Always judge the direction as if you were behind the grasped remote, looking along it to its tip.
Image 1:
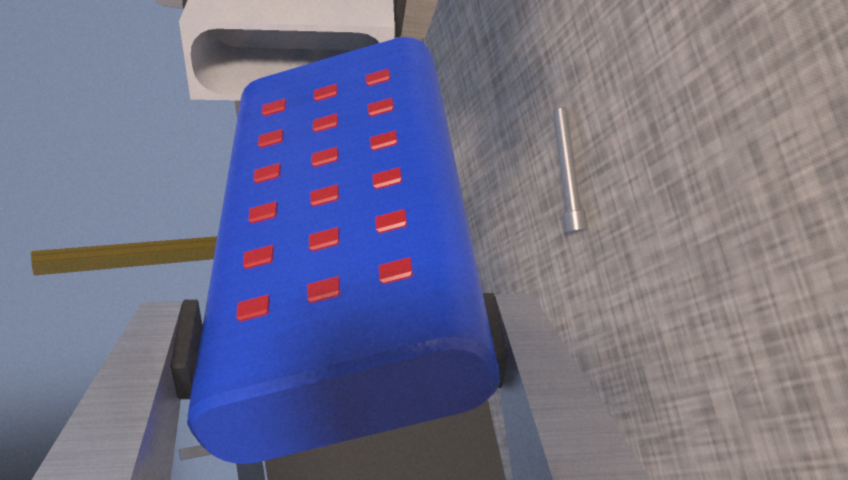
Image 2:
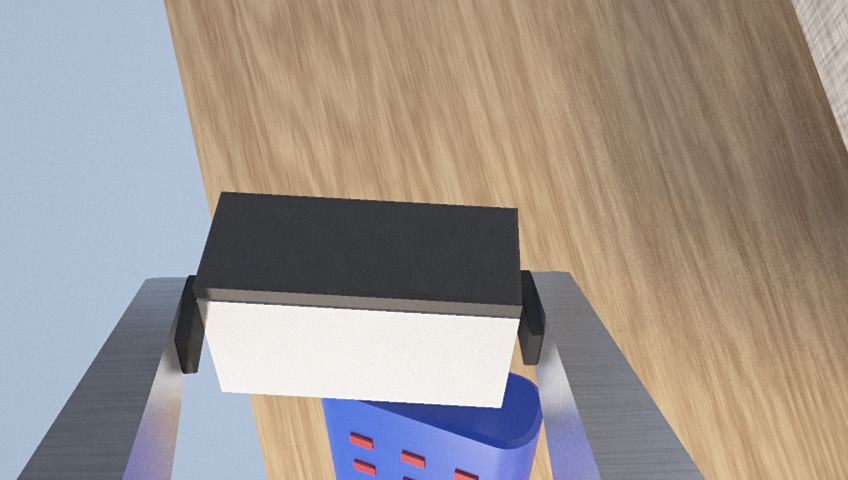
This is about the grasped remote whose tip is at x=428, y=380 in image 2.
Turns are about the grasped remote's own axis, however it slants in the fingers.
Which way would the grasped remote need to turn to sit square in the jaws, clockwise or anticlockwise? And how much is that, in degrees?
18° clockwise
